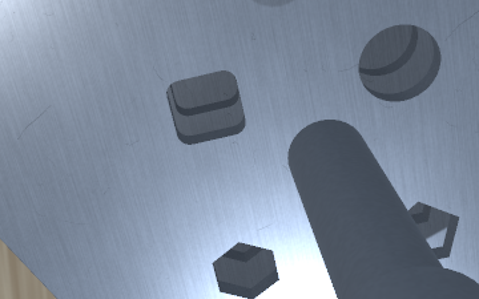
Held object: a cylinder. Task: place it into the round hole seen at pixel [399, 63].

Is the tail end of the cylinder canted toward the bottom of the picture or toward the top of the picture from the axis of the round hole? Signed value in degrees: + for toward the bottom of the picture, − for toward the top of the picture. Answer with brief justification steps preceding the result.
Tip at (325, 153)
50 mm back along its center line: (392, 289)
If it were straight, that would be at (389, 296)
The difference has a component of 6.9 px toward the top of the picture
At about 5.72 px/mm, that's 6.9 / 5.72 = 1.2 mm
Its tail end leans asin(1.2 / 50) = 1° that way, so its tip points toward the bottom of the picture
=> -1
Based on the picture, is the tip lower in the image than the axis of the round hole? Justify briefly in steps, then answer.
Tip at (325, 153), round hole at (399, 63)
Gap along the axis ≈ 30.6 mm
Pushed straight in, it lands at (301, 99)
Its miss has a component of 36.6 px toward the bottom of the picture
Scale that way ≈ 4.02 px/mm
Offset = 36.6 / 4.02 = 9.1 mm
=> yes
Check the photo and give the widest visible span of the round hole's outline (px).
85 px
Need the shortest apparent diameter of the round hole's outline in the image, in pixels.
74 px
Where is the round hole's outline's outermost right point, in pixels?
(440, 64)
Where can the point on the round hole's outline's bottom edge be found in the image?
(394, 101)
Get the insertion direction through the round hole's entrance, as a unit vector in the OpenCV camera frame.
[0.02, -0.41, 0.91]
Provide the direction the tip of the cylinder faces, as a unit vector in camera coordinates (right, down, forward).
[0.01, -0.39, 0.92]
